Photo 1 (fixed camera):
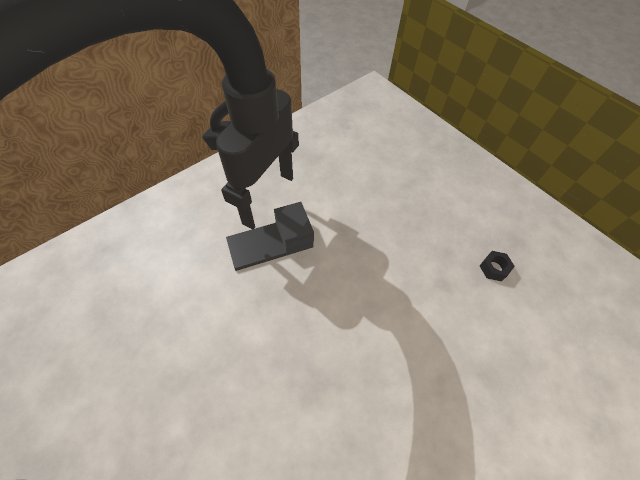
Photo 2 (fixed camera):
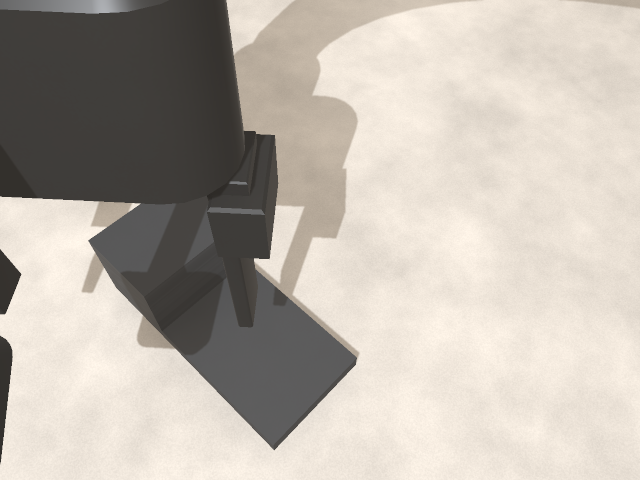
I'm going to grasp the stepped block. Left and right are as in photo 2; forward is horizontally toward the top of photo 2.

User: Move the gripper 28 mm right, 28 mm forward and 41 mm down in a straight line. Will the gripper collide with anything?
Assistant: Yes
